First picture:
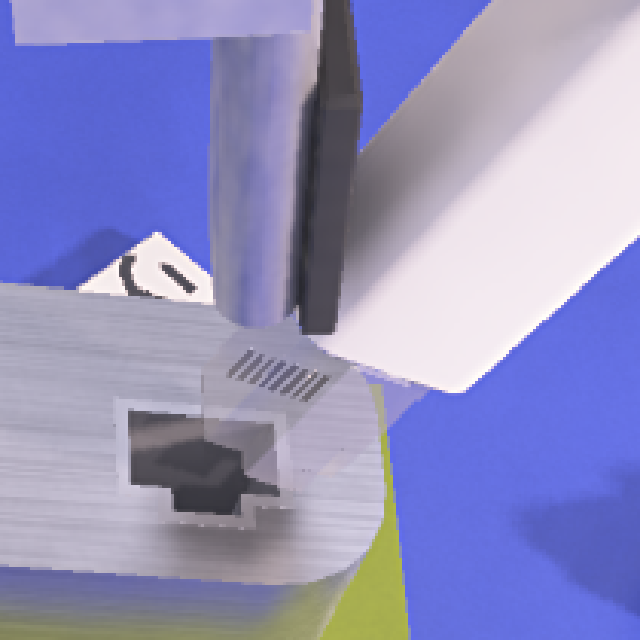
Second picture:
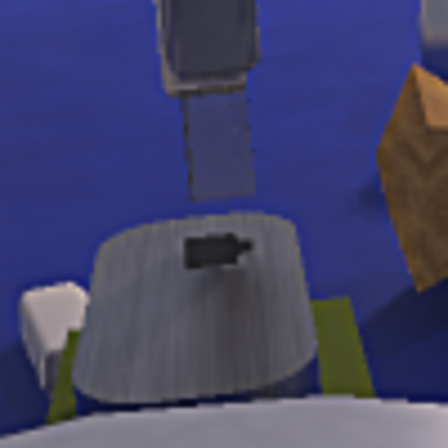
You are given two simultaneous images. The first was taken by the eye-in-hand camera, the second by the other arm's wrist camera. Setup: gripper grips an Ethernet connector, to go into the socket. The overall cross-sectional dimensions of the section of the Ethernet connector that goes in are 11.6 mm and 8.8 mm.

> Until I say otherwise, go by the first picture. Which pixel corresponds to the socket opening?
(203, 453)
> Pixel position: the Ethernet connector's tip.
(265, 426)
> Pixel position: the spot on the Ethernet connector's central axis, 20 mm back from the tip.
(419, 270)
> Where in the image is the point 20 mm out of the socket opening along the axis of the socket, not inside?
(263, 289)
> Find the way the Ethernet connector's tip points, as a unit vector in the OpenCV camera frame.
[-0.47, 0.40, 0.79]
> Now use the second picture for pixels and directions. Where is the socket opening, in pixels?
(210, 251)
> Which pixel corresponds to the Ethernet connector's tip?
(216, 199)
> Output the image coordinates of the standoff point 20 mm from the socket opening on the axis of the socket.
(195, 109)
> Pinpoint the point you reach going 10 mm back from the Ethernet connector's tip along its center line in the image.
(209, 127)
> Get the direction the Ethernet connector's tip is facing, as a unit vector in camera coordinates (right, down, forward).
[0.10, 0.99, -0.09]
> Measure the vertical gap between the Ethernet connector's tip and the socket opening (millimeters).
6.1
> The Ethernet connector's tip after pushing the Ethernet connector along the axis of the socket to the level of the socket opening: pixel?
(220, 241)
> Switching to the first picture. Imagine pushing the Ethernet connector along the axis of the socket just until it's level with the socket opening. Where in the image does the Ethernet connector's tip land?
(246, 471)
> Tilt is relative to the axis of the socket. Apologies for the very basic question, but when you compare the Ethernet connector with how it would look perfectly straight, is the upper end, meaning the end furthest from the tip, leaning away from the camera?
Yes
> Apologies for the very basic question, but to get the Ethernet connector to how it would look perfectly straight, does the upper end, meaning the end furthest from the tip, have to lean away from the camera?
No
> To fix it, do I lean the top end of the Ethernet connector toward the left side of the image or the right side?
Left side
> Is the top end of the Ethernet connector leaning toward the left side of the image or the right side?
Right side
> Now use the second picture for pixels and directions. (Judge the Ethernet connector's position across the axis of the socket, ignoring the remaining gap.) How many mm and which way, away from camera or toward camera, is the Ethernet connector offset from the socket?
3.5 mm away from the camera.
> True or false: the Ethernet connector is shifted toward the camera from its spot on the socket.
False
